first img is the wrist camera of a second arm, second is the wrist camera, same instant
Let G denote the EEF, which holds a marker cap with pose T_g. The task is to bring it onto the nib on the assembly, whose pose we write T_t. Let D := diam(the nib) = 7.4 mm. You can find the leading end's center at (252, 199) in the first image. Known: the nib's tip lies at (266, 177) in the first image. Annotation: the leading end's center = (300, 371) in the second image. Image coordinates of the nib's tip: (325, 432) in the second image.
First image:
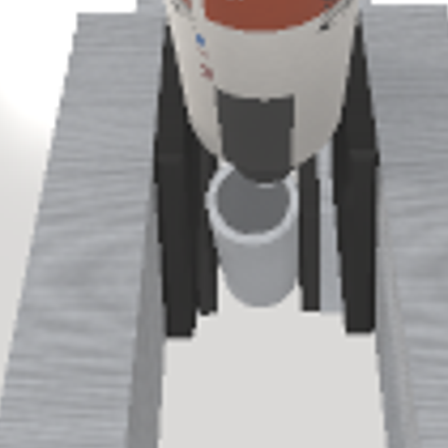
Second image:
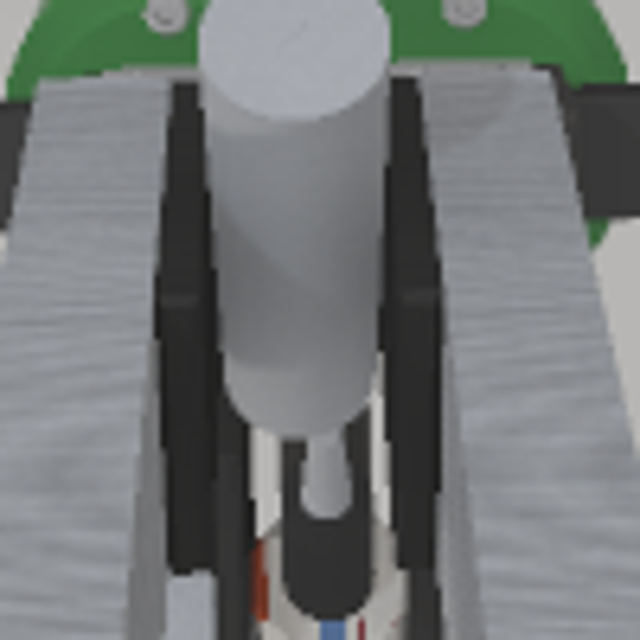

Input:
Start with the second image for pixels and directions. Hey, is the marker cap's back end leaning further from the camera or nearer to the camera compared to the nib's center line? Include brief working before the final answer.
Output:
Leading end at (300, 371)
30 mm back along its center line: (295, 113)
If it were straight, that would be at (288, 126)
The difference has a component of 12.6 px further from the camera
At about 15.94 px/mm, that's 12.6 / 15.94 = 0.8 mm
Its back end leans asin(0.8 / 30) = 2° that way, so its leading end points nearer to the camera
So: further
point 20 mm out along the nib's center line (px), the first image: (267, 220)
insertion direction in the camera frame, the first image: [0.01, -0.29, -0.96]
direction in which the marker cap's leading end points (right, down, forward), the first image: [-0.01, -0.31, -0.95]
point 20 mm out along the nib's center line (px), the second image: (321, 297)
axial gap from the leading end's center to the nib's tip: 9.9 mm
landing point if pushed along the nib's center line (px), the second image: (303, 434)
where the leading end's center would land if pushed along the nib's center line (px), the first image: (251, 176)

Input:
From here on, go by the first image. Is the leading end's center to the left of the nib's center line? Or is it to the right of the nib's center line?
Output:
left
